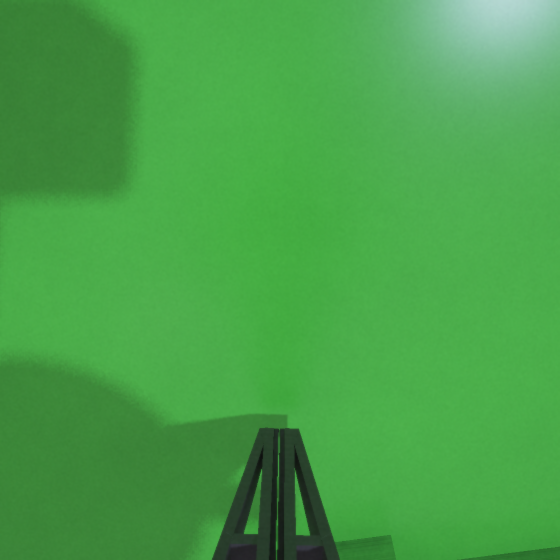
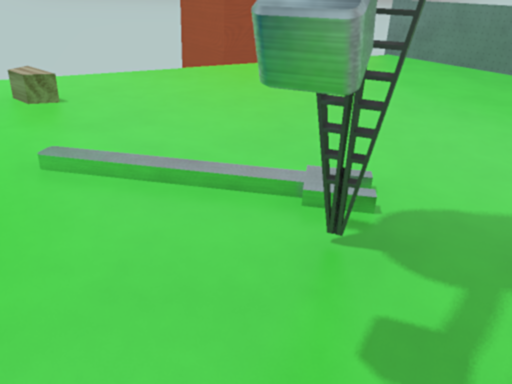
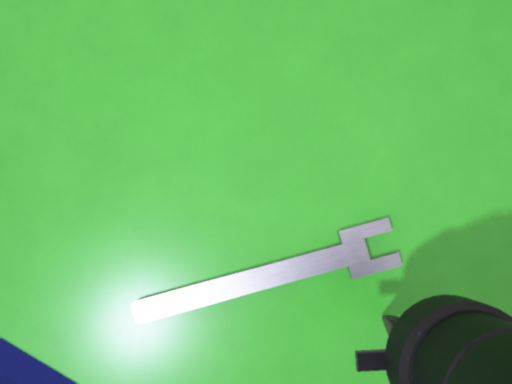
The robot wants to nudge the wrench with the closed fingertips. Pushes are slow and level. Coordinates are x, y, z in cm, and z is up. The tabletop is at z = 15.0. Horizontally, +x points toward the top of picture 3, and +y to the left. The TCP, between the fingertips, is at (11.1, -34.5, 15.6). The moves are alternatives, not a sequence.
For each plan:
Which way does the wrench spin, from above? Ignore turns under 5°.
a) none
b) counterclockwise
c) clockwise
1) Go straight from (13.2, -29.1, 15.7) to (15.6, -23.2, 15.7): a
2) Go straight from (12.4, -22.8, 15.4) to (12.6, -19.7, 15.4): a
